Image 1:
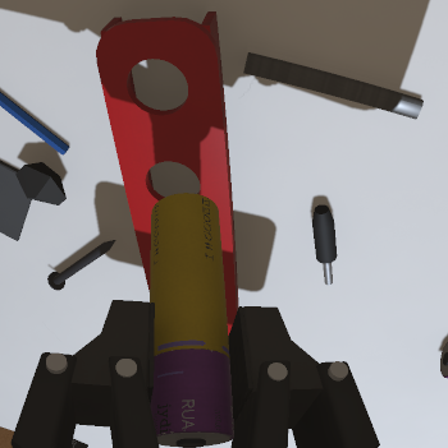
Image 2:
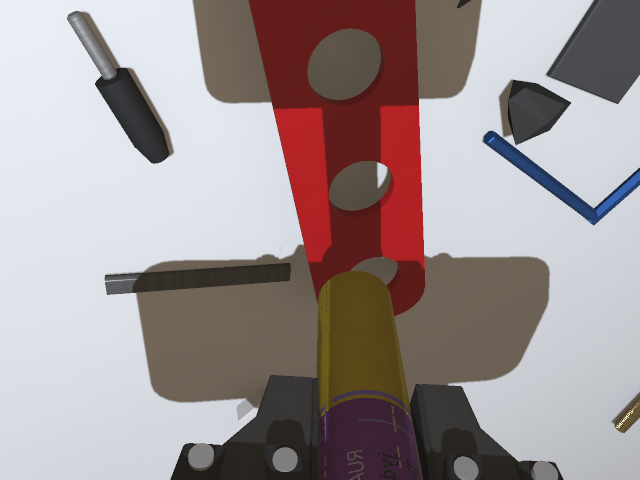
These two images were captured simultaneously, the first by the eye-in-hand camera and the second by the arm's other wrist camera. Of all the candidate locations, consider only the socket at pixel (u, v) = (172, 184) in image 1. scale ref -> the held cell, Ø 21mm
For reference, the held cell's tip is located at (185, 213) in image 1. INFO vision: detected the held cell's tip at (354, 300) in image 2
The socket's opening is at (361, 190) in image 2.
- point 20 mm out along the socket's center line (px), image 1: (160, 218)
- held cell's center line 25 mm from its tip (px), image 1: (187, 283)
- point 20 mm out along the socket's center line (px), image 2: (381, 228)
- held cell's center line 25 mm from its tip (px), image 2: (358, 358)
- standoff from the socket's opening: 32.0 mm
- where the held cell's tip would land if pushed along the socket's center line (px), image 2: (328, 232)
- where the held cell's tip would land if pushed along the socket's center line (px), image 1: (202, 155)

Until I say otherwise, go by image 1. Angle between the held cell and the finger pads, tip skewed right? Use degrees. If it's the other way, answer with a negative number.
-1

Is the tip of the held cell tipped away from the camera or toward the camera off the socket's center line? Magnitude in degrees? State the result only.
toward, 9 deg

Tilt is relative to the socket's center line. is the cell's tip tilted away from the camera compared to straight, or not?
no

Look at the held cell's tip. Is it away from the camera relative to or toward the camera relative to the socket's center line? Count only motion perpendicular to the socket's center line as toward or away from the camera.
toward

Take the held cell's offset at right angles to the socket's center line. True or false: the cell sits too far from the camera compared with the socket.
False

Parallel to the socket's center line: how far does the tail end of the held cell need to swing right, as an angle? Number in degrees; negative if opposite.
-15

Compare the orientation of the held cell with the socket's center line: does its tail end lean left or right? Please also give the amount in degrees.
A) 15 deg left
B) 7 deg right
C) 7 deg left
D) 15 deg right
D
